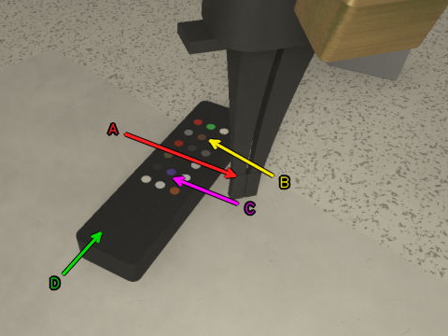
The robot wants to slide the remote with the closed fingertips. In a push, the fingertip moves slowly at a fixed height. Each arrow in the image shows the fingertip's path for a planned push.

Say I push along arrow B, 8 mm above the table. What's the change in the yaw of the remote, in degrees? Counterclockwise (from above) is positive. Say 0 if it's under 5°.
18
